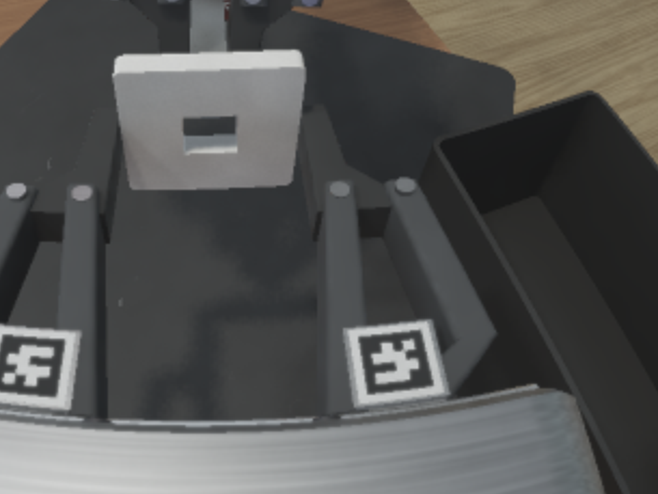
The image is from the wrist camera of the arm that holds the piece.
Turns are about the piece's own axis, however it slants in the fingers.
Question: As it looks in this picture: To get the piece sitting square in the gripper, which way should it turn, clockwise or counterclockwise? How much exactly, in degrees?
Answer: 0.1° counterclockwise
